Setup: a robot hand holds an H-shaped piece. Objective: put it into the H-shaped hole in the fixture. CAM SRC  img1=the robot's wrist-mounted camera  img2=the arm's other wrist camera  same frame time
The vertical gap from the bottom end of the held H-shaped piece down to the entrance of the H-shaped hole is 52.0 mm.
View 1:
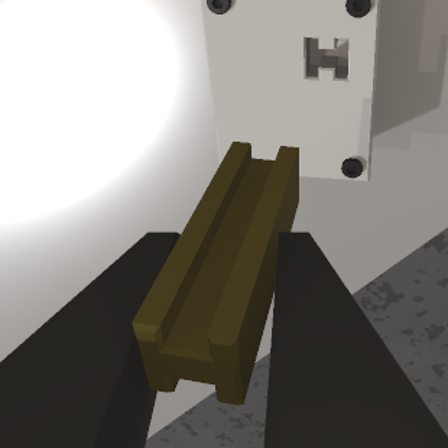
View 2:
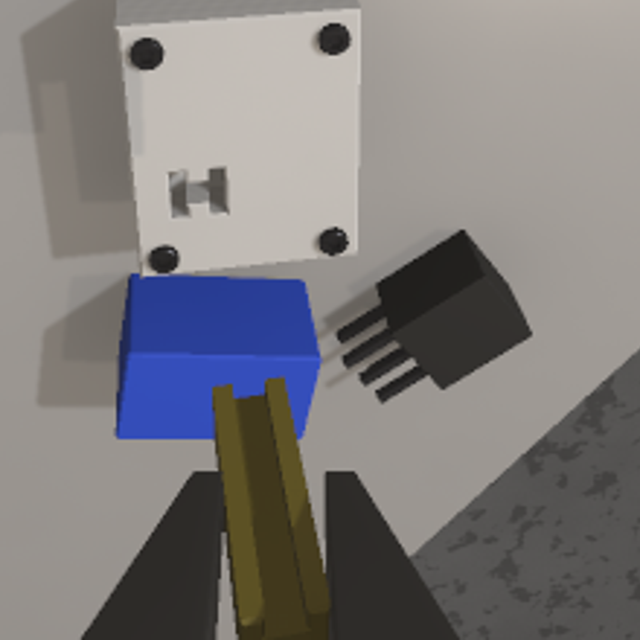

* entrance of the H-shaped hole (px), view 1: (326, 59)
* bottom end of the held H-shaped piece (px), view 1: (267, 169)
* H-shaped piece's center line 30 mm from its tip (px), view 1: (205, 325)
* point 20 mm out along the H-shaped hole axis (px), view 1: (319, 91)
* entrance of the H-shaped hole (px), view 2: (197, 194)
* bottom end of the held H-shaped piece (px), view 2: (248, 405)
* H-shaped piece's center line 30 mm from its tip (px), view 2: (279, 602)
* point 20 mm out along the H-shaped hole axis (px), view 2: (202, 263)
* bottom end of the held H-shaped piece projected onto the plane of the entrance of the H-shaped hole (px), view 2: (224, 192)
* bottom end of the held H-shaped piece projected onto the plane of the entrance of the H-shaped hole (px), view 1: (306, 57)
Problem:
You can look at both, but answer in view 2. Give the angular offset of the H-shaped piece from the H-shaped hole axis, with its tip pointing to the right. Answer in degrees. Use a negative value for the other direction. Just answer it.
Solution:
-2
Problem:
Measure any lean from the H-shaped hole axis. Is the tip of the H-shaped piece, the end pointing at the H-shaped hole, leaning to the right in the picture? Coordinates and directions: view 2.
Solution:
No
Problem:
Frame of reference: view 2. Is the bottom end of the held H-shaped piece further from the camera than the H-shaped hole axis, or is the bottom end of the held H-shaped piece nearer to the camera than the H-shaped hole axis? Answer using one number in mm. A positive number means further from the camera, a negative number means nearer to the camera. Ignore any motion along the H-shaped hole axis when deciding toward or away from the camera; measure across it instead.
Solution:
0.4
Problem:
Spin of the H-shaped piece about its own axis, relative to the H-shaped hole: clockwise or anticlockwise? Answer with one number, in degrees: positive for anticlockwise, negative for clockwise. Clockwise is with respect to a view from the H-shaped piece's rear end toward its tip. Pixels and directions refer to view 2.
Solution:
-1
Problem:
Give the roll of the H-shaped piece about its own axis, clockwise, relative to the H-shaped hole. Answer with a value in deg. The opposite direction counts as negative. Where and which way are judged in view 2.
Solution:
1
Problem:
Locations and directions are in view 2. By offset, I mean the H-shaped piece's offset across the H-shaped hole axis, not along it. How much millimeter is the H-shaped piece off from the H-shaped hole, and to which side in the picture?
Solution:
5.4 mm to the right
